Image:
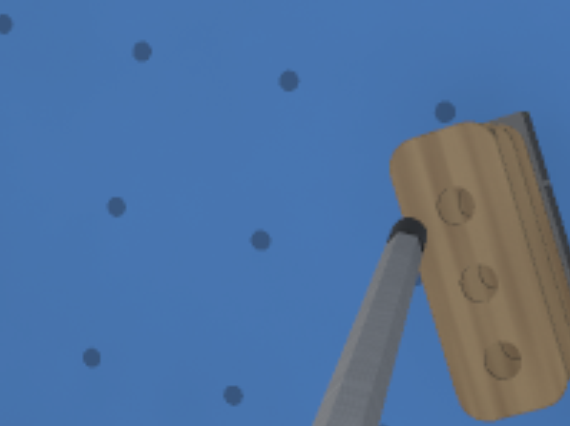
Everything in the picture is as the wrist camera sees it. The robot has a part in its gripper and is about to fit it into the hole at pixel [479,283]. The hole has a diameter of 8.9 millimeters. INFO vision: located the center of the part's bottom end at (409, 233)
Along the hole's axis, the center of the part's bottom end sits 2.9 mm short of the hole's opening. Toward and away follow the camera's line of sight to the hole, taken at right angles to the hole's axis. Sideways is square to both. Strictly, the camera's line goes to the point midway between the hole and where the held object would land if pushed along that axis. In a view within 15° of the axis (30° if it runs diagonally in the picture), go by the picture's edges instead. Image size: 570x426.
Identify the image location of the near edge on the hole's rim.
(496, 275)
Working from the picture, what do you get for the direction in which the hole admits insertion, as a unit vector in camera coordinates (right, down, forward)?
[0.20, -0.04, 0.98]
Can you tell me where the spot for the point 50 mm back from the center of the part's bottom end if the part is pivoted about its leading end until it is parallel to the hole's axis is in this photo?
(330, 259)
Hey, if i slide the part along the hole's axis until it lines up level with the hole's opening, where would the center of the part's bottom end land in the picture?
(413, 232)
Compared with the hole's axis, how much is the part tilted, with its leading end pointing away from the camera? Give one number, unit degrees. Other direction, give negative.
+6
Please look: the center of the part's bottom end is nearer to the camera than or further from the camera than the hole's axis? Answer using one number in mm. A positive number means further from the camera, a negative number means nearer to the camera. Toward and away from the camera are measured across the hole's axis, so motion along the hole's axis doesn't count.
+9.2
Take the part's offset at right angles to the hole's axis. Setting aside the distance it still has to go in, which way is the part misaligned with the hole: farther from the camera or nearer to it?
Farther
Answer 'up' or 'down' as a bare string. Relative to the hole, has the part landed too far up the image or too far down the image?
up
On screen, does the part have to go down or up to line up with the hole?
Down
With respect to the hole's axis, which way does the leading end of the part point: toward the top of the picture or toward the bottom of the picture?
Up
